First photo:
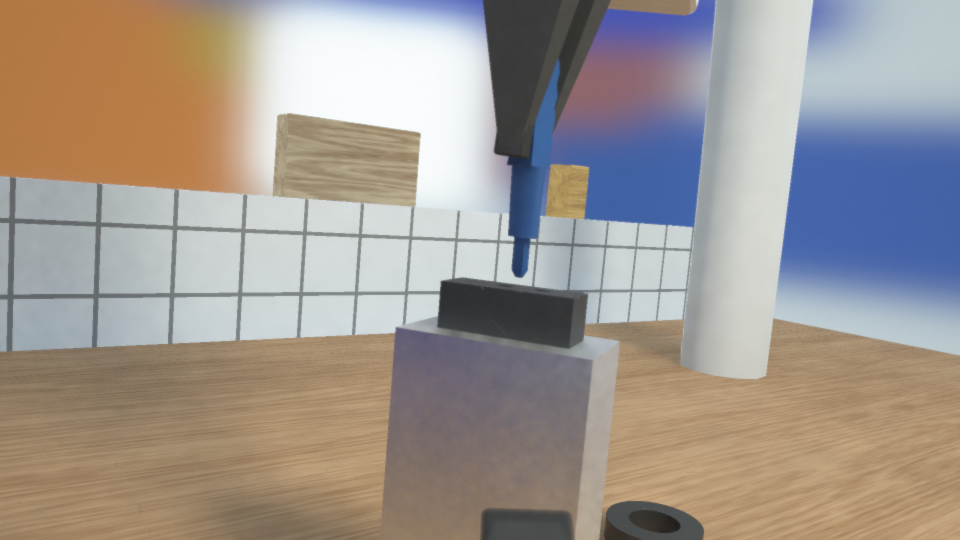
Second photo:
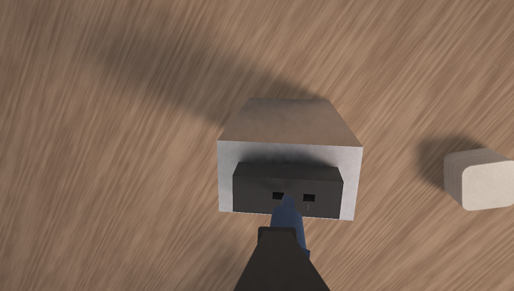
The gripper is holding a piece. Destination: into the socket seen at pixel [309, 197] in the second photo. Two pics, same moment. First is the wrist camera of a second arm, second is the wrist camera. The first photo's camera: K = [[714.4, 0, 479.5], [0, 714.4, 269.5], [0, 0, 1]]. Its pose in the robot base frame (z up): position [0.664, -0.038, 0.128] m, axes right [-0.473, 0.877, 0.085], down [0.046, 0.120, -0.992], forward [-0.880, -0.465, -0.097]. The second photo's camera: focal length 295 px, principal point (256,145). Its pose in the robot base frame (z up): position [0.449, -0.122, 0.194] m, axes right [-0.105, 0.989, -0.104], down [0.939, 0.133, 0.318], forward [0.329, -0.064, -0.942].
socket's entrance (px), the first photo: (542,290)
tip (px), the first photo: (518,277)
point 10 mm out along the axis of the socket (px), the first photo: (545,251)
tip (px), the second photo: (287,196)
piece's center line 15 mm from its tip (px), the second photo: (287,223)
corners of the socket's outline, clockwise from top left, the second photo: (303,193), (315,194), (314,201), (302,201)
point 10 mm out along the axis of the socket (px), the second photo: (311,214)
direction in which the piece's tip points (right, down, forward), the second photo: [0.10, -0.32, 0.94]
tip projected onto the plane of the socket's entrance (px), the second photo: (287,193)
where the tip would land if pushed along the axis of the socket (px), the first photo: (517,286)
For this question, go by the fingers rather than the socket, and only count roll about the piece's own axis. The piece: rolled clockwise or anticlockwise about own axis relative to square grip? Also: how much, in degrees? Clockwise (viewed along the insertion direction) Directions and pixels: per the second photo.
clockwise, 19°
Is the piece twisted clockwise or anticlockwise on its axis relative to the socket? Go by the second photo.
clockwise
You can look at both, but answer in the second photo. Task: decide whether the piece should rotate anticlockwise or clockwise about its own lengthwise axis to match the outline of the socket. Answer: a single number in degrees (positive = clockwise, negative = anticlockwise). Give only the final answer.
-19
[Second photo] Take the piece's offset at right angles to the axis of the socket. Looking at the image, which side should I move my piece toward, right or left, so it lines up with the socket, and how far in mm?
Right, 7 mm
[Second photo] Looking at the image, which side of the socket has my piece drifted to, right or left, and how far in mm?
Left, 7 mm
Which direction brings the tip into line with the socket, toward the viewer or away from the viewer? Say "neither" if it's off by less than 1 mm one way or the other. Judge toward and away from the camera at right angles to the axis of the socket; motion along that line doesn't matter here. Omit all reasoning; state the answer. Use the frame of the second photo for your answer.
away
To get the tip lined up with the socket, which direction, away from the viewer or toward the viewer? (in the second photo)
away
